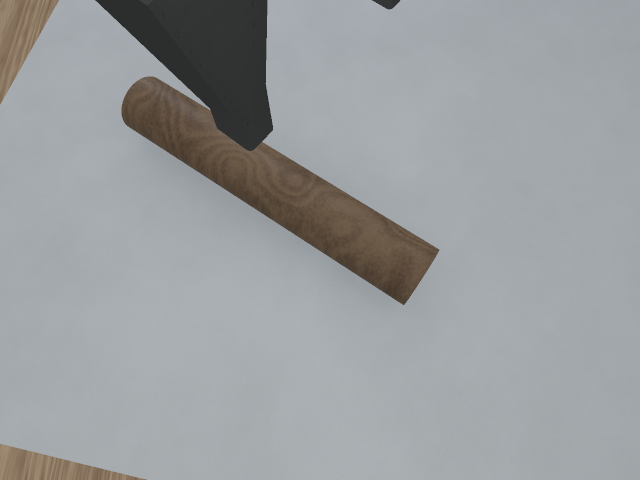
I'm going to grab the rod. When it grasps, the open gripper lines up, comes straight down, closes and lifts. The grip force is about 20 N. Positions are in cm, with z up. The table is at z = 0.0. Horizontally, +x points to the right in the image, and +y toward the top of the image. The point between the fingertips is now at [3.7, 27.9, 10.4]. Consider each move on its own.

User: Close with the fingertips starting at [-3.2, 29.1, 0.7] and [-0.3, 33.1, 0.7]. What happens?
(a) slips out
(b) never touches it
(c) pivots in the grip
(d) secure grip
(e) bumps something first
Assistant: d

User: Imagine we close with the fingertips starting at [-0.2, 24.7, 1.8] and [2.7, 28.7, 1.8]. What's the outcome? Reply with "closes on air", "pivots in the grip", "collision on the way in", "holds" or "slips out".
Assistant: collision on the way in

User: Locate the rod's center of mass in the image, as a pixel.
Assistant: [272, 183]

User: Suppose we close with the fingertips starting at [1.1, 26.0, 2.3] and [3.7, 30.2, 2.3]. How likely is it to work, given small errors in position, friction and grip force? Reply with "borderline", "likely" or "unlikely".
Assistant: borderline

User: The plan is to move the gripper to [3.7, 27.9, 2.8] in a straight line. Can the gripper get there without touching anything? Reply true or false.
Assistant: true

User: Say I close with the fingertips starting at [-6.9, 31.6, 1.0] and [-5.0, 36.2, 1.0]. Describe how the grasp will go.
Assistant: The fingers miss it, and close on air.

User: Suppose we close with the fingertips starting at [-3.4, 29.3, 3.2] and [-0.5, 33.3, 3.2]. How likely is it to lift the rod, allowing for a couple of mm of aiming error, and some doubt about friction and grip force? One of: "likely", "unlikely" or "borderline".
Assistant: unlikely

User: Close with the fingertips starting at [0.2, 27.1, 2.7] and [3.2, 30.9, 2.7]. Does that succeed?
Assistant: No.

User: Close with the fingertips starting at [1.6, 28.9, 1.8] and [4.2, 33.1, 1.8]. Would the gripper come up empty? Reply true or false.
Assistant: true
